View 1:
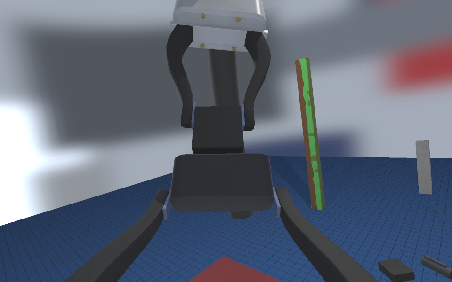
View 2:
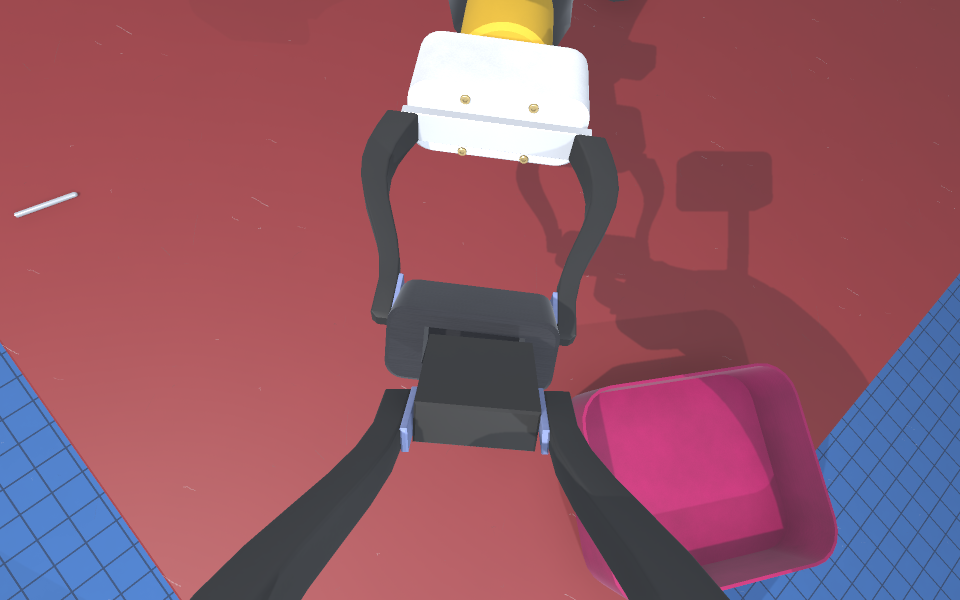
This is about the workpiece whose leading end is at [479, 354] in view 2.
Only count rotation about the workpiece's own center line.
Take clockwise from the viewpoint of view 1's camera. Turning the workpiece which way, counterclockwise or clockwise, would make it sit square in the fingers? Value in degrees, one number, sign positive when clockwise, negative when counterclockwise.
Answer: 5.3
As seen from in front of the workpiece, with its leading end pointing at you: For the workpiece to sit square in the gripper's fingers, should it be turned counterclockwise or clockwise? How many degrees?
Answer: clockwise, 5.3°
